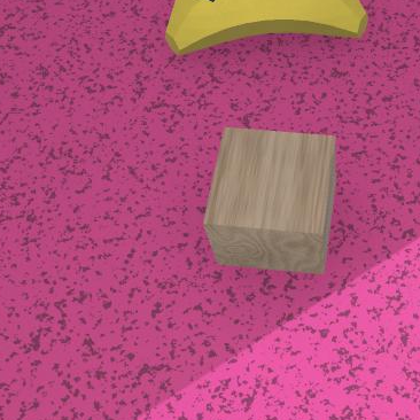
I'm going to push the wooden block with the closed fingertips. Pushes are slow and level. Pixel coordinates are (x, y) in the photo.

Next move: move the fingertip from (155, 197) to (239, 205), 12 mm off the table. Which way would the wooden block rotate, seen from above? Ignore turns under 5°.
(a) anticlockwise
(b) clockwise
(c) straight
c
